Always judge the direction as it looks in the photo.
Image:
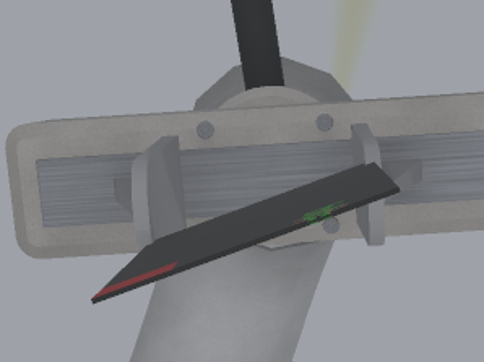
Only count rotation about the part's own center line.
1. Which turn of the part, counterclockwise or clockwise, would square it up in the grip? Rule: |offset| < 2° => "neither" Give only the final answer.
clockwise
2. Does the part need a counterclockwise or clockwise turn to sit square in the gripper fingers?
clockwise
